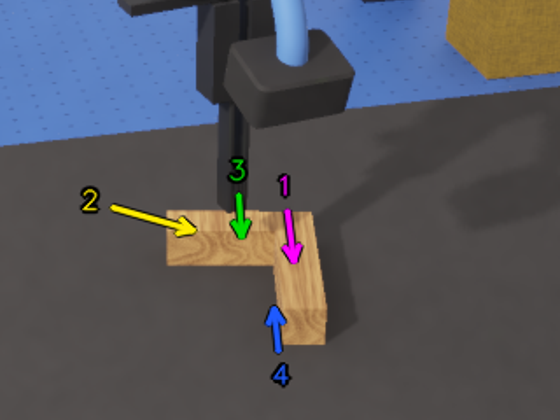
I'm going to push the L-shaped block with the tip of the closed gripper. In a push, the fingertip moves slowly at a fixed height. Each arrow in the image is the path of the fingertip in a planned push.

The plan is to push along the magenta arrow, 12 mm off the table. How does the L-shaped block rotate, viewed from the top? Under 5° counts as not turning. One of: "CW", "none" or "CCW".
CW
